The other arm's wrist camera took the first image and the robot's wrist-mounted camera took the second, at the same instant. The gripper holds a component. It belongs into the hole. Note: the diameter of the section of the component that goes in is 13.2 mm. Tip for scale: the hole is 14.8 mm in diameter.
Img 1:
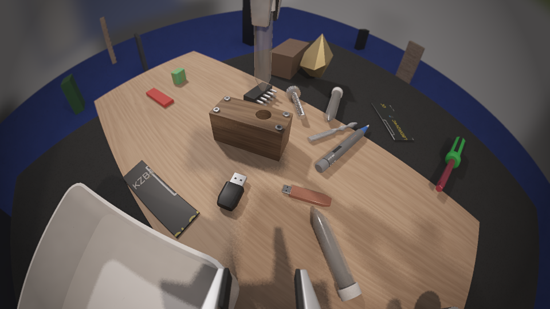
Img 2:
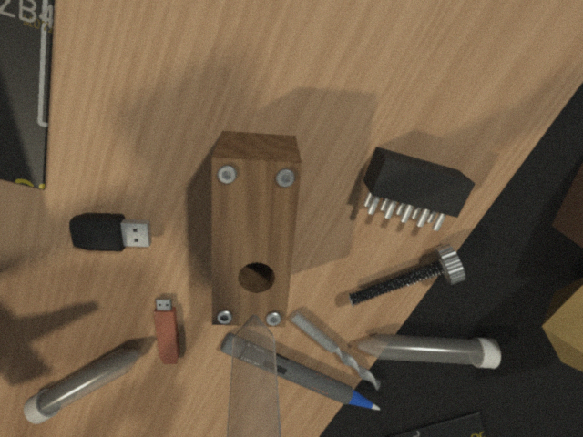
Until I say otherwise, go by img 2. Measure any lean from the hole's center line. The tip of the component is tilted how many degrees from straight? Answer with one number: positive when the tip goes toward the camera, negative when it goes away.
-3°
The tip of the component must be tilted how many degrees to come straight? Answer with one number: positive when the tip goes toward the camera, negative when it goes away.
+3°
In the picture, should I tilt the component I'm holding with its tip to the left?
No
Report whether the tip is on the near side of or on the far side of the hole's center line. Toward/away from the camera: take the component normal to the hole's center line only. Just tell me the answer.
Near side
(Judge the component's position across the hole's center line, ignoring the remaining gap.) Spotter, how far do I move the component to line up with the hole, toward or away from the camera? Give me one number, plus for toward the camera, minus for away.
-2 mm
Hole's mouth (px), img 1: x=263, y=114
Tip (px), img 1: x=262, y=90
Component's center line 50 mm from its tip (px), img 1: x=263, y=32
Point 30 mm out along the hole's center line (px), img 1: x=264, y=87
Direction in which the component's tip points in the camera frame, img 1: [-0.04, 0.67, 0.74]
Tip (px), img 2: x=254, y=318
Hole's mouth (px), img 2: x=256, y=278
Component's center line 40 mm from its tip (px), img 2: x=253, y=417
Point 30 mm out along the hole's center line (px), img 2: x=254, y=328
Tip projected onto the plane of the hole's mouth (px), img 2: x=256, y=274
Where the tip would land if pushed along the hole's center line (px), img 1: x=261, y=114
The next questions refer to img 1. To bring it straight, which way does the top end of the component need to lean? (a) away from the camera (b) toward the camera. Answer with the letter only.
b
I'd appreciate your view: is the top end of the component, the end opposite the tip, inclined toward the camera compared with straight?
No
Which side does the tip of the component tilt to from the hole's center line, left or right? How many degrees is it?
Right, 2 degrees
